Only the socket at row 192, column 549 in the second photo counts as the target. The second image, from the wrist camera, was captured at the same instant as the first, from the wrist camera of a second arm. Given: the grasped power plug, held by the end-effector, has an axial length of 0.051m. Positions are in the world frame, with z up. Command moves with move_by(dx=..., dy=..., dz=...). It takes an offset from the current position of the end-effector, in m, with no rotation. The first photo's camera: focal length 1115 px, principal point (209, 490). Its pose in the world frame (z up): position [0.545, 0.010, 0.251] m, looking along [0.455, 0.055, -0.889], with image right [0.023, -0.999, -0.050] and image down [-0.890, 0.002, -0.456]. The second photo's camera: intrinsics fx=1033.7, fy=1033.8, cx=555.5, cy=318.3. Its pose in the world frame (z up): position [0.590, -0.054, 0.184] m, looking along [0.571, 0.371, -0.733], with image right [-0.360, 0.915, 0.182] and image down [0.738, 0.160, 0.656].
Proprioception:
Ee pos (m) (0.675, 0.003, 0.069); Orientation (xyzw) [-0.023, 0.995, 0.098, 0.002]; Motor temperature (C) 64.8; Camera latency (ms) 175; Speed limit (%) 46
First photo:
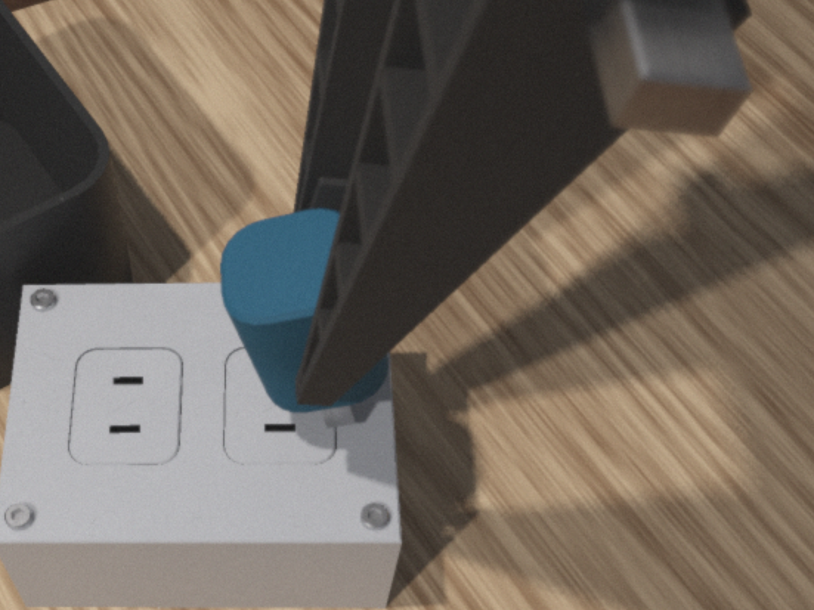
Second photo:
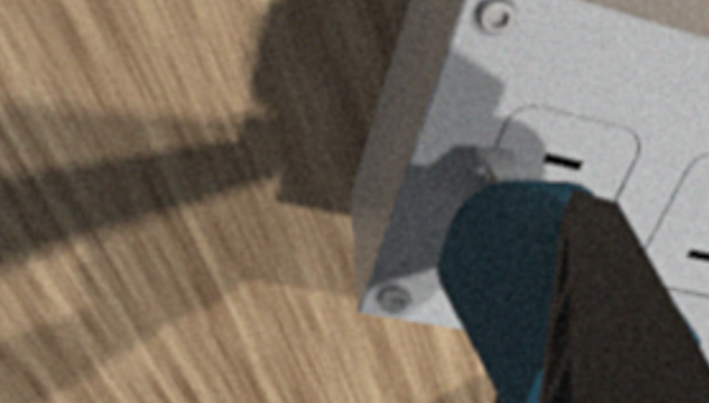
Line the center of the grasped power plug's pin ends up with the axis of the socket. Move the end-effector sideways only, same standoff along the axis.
move_by(dx=0.001, dy=0.013, dz=0.000)

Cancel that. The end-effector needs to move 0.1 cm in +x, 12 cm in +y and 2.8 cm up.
move_by(dx=0.001, dy=0.120, dz=0.028)
